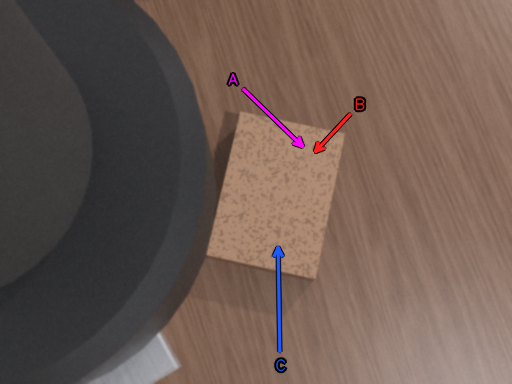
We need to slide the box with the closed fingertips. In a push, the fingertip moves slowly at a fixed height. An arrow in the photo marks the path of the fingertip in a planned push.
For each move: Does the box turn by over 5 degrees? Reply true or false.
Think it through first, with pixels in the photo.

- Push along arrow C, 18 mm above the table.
Center of mass: (276, 196)
Path: (279, 351) to (278, 247)
The line of the push goes through the center of mass.
That leaves almost no lever to turn it.
Answer: false
